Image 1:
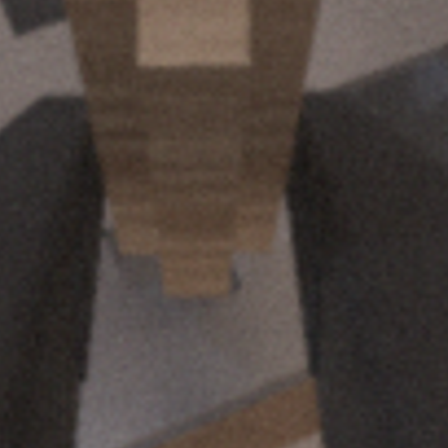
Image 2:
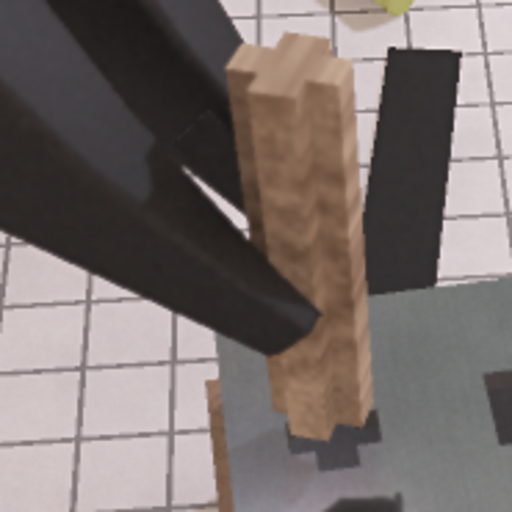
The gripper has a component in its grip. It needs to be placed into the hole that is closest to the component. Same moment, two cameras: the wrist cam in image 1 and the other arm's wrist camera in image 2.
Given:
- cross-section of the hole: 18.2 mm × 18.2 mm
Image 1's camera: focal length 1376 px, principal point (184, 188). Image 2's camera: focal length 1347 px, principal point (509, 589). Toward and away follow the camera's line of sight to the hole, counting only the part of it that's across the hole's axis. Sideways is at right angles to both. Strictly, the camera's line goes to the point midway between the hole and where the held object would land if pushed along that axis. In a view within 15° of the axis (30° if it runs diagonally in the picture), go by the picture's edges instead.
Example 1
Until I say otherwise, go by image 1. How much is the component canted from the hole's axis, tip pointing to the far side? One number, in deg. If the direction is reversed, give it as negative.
4
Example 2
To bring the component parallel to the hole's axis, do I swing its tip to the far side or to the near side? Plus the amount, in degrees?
near side, 4°
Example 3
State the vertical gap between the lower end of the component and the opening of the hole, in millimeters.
8 mm
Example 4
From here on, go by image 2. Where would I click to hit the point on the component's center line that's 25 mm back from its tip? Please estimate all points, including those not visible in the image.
(313, 302)
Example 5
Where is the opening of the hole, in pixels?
(333, 432)
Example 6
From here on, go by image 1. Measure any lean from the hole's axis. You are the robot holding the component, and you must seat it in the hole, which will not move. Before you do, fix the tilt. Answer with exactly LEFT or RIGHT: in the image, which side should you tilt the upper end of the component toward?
RIGHT
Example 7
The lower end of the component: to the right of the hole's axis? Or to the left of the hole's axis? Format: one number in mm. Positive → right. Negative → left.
1
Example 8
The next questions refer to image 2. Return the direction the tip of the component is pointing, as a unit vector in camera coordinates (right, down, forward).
[-0.04, 0.63, 0.78]
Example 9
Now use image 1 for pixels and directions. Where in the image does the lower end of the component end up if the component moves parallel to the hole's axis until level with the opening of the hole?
(186, 242)
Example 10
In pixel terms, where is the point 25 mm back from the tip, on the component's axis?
(194, 155)
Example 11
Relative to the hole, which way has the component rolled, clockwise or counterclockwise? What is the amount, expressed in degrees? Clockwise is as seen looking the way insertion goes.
clockwise, 24°
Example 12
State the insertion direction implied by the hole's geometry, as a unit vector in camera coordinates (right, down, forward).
[-0.14, 0.30, 0.94]
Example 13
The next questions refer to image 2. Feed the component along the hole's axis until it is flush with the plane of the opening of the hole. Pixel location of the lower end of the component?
(327, 432)
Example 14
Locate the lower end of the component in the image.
(323, 406)
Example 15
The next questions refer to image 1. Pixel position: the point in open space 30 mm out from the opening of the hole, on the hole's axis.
(222, 152)
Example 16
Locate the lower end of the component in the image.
(195, 223)
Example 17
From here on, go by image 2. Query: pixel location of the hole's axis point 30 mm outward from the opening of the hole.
(317, 328)
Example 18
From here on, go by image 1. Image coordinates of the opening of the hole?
(182, 233)
